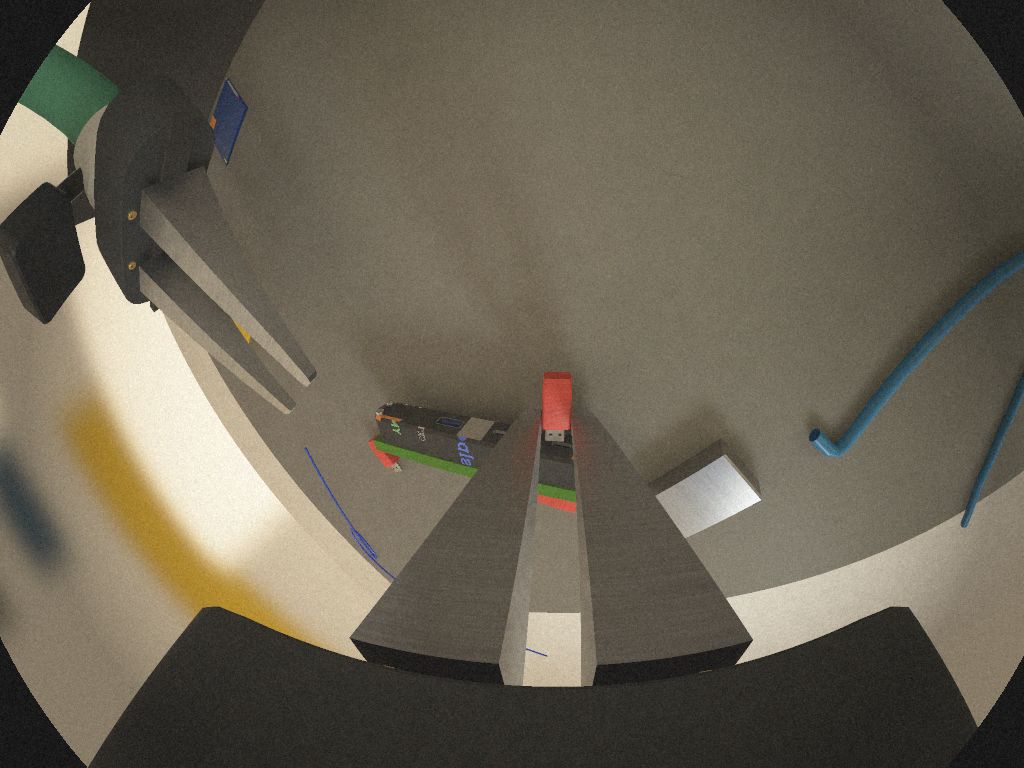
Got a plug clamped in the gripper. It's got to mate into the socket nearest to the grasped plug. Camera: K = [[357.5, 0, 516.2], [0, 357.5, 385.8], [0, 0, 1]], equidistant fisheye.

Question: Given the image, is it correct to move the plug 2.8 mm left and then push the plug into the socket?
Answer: Not yet. That move goes the wrong way. Tilt the plug's back end 2.0° left and 7.2° closer to the camera, pivoting on its tip. Twist it 17.0° clockwise, as seen from its back end. Move the plug 2.8 mm right. Then push it straight in.
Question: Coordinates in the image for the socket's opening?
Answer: (561, 444)
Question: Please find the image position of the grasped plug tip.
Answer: (555, 440)
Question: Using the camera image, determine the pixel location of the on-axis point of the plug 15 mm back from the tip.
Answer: (556, 407)
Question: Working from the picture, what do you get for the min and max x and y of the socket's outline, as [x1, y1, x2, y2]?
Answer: [551, 441, 572, 447]
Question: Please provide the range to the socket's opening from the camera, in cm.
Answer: 14.8 cm
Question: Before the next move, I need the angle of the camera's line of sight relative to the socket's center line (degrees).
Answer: 50.9
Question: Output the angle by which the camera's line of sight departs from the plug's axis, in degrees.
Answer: 58.8
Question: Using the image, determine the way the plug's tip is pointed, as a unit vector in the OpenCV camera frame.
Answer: [0.01, 0.92, 0.39]
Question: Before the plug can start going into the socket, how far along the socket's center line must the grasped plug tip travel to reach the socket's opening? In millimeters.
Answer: 2.5 mm
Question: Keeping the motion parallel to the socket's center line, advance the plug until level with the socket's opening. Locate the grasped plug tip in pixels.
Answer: (555, 444)
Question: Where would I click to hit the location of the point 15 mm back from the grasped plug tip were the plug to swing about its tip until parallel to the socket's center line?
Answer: (555, 409)
